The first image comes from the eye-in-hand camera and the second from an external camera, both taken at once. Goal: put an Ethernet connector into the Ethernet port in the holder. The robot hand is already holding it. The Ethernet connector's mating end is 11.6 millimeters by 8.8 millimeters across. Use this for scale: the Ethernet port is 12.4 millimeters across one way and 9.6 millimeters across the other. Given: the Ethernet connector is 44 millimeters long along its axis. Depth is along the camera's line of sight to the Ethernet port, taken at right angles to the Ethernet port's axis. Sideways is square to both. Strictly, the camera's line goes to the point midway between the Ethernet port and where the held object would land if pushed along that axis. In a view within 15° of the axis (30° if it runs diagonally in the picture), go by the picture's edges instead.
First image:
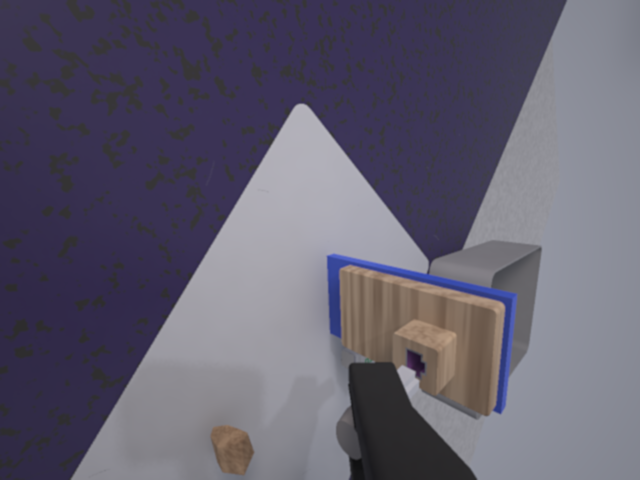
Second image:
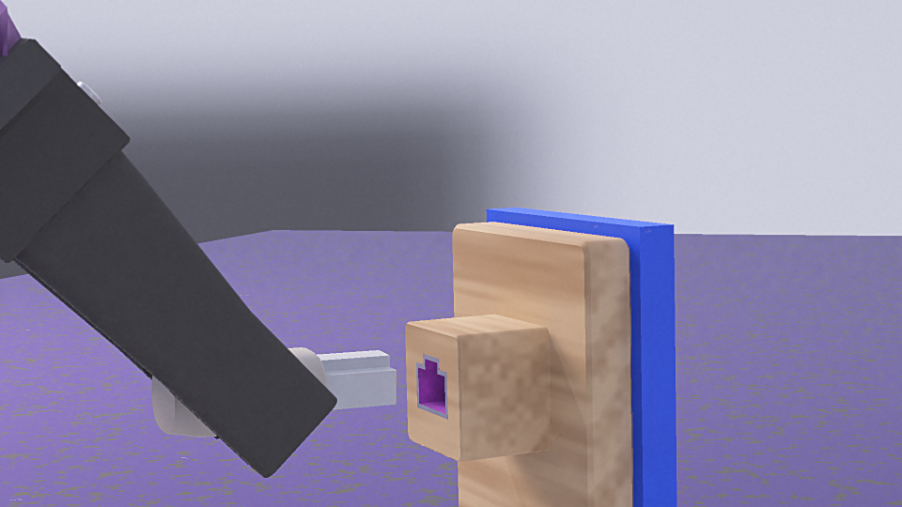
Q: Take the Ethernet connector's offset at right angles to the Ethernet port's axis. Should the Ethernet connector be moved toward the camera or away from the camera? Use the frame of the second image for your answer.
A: away from the camera
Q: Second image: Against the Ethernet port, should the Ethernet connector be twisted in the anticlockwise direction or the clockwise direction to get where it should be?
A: anticlockwise
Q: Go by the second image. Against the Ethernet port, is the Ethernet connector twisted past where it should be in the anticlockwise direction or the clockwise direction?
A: clockwise
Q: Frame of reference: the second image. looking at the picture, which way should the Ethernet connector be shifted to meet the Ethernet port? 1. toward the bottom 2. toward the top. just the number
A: 1
